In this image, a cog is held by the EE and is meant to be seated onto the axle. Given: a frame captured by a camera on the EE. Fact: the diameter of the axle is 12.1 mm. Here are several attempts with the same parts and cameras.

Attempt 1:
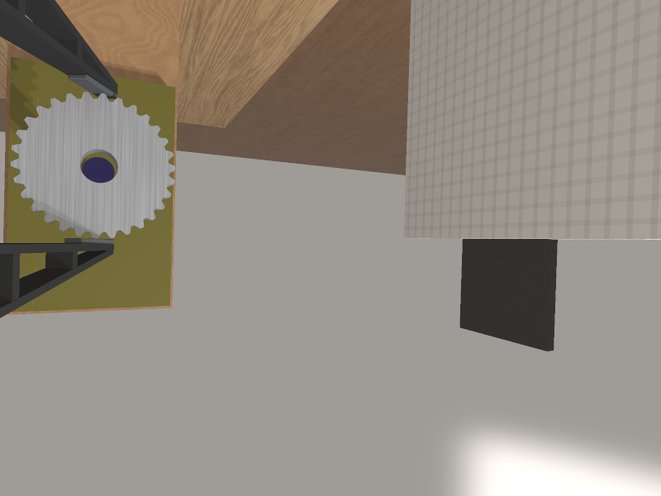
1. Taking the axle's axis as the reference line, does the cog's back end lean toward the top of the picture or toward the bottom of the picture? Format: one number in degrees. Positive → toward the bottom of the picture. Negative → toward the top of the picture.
0
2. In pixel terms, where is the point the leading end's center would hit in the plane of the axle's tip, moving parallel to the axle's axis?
[98, 171]

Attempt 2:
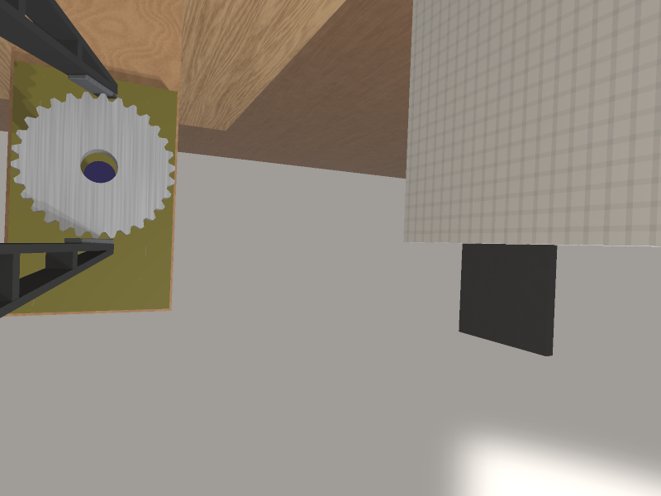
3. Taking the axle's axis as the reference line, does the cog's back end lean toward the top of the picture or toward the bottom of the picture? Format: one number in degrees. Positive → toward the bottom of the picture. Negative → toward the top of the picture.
0
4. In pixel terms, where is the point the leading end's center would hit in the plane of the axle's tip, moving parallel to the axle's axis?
[98, 171]

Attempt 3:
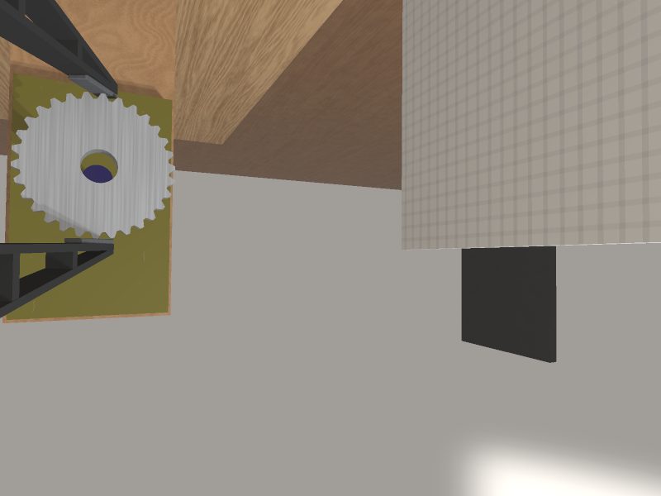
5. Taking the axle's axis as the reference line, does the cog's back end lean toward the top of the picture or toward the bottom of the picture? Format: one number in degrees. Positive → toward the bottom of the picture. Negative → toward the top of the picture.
+2
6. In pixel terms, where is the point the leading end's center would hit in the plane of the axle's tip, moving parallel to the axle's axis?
[98, 175]

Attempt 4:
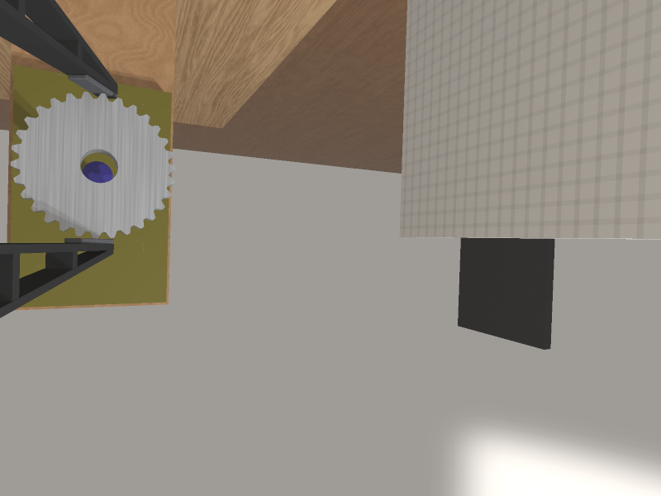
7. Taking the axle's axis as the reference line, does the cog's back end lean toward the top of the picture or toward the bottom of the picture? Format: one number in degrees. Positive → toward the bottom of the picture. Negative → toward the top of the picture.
0
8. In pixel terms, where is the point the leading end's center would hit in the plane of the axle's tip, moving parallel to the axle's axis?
[98, 175]

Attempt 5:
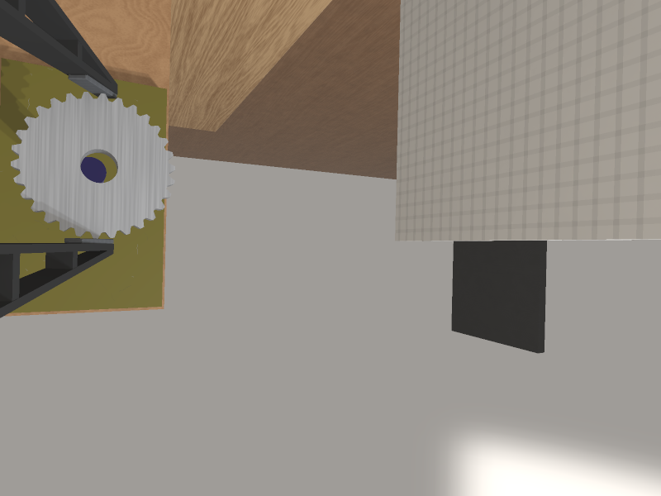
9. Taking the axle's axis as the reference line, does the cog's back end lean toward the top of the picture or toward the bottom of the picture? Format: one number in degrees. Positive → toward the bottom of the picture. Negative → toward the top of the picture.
+1
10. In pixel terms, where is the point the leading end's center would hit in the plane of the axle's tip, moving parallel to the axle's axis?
[98, 172]

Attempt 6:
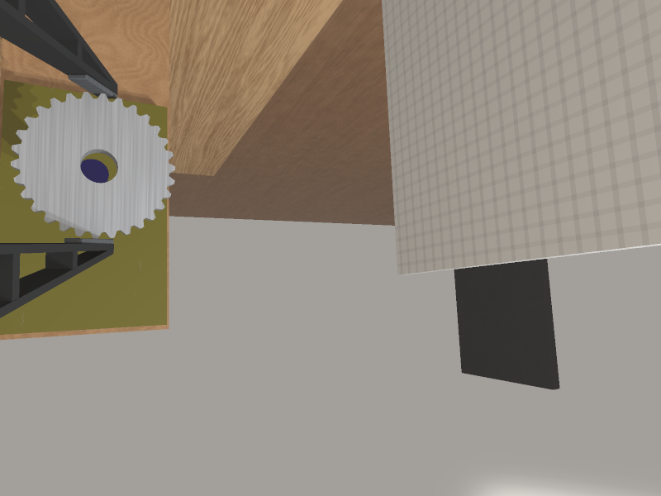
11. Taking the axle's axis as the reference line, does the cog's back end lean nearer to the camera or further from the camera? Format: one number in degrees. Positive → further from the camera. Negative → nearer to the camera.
-8
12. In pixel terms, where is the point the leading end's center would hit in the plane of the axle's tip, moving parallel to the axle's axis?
[98, 173]

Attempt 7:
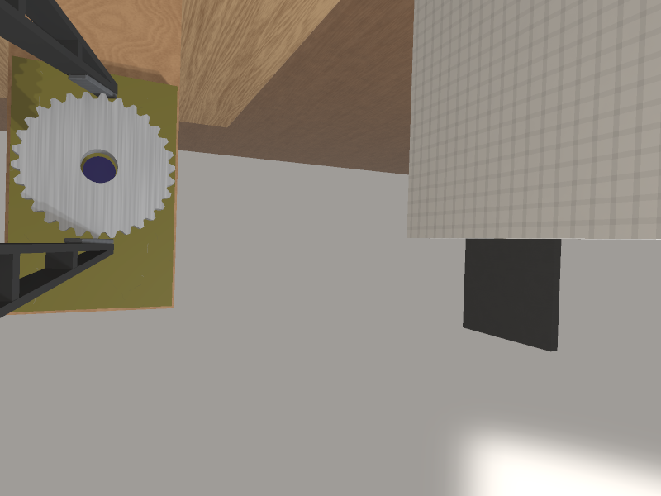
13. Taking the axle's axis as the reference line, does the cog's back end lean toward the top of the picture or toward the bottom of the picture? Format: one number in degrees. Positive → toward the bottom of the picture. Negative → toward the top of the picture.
0
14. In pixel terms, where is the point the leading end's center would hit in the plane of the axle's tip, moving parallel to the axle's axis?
[98, 171]

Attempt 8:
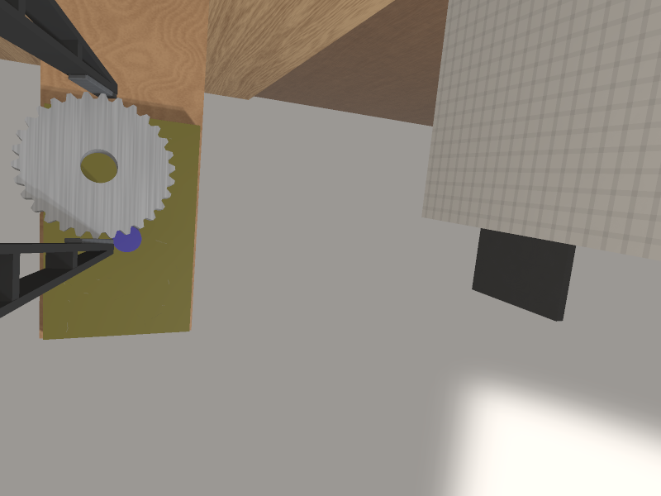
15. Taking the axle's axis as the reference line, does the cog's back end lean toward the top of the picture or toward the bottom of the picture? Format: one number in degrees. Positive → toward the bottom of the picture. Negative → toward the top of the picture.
-8
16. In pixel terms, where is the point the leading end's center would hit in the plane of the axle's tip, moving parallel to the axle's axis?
[99, 168]
